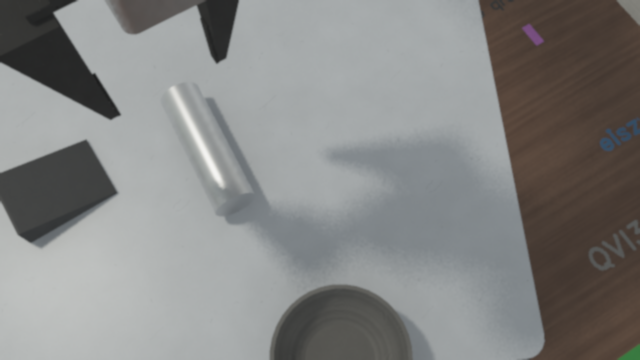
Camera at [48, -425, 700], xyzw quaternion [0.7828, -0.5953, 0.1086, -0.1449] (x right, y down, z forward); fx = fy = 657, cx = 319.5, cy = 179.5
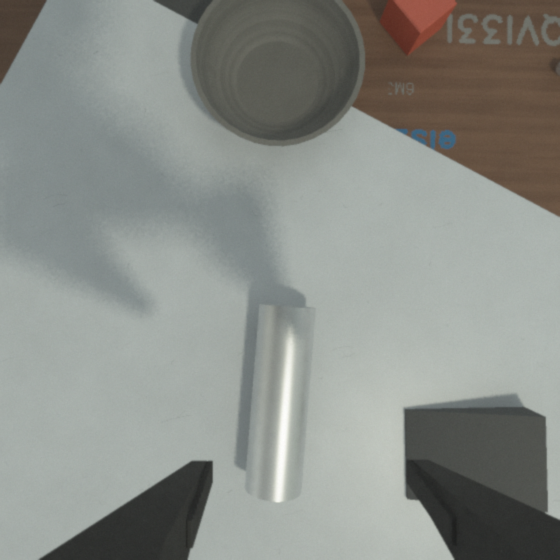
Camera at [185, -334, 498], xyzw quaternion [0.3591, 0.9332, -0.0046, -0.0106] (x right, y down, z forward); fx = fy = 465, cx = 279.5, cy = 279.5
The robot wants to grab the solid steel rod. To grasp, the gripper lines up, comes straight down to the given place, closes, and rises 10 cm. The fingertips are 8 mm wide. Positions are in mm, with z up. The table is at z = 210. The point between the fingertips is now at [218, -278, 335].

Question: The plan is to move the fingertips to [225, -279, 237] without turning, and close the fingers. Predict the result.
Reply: It slips out of the fingers as they lift.

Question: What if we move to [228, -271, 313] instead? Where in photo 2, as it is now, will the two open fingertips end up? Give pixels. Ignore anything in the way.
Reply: [212, 478] and [381, 477]

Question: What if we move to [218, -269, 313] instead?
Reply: [234, 465] and [404, 464]
